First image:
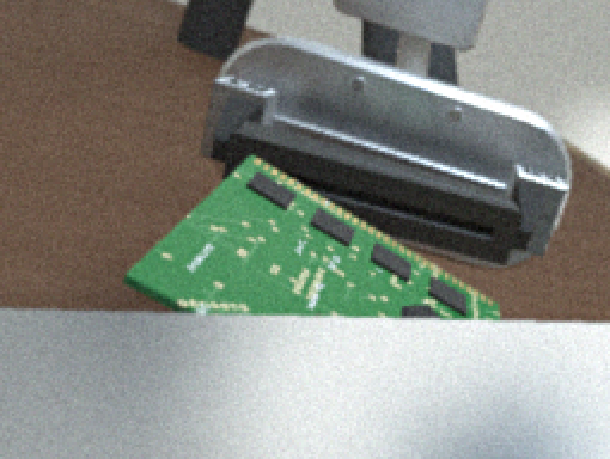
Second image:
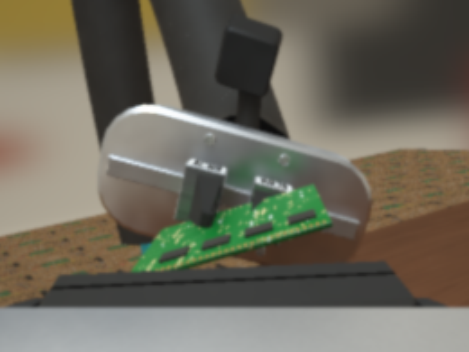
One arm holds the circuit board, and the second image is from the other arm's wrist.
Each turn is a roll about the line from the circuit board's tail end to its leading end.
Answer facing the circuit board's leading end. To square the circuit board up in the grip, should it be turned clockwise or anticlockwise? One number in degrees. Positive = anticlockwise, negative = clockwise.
-31
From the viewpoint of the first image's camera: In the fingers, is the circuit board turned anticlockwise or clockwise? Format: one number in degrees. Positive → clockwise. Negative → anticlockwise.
31
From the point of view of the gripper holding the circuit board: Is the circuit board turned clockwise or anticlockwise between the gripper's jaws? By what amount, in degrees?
31° clockwise
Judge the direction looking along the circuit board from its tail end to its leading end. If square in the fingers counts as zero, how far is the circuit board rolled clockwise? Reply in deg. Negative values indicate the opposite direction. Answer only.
31
